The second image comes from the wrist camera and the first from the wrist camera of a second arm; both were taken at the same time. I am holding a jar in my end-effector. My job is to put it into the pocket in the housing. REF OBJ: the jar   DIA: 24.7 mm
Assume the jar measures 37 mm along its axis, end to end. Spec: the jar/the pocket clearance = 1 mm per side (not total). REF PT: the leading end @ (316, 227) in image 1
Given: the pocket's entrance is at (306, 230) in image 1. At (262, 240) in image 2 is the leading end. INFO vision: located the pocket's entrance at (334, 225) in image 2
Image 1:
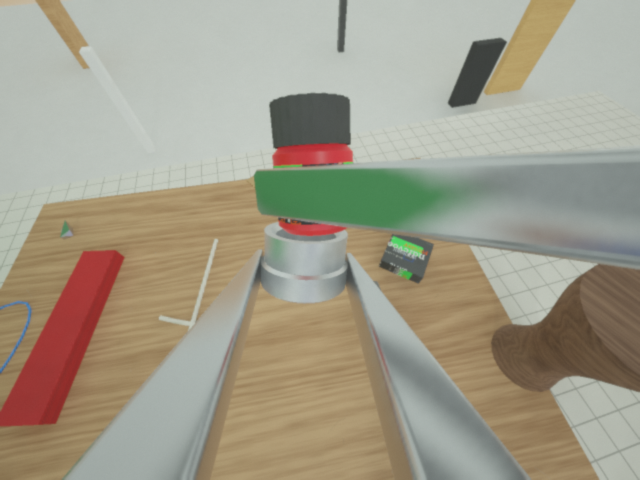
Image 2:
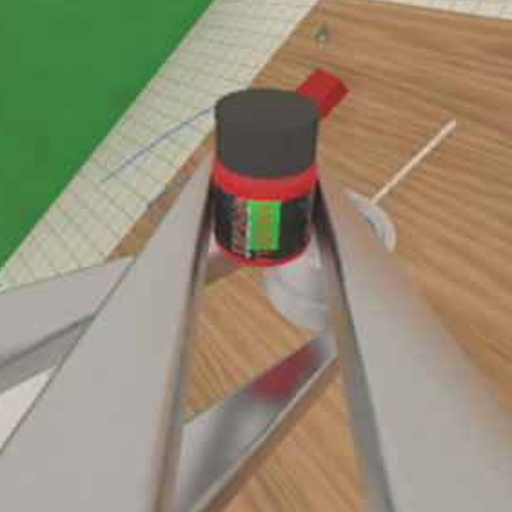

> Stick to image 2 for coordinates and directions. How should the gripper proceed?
Tilt the jar's back end 2.9 deg right and 6.4 deg closer to the camera, pivoting on its leading end. Shift the jar 19.2 mm right and 20.0 mm farther from the camera. Then guide it straight in.
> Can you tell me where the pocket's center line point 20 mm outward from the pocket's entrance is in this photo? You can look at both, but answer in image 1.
(308, 184)
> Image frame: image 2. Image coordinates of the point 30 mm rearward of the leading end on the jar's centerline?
(266, 135)
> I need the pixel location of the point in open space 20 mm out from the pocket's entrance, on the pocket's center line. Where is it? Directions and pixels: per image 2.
(345, 172)
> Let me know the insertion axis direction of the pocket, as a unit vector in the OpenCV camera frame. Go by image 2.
[-0.09, 0.84, 0.54]
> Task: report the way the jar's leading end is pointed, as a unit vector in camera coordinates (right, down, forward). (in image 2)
[-0.05, 0.90, 0.44]
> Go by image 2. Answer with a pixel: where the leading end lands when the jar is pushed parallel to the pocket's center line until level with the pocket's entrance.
(260, 264)
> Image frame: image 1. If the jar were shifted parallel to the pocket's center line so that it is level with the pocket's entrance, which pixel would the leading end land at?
(314, 253)
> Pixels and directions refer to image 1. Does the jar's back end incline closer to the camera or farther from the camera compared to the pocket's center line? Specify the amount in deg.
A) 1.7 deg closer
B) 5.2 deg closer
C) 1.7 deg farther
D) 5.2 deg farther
C
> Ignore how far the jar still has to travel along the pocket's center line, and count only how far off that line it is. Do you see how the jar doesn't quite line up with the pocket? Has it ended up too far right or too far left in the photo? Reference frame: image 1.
It's ended up too far right.
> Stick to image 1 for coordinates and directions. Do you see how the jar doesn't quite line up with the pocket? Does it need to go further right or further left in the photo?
It needs to go further left.
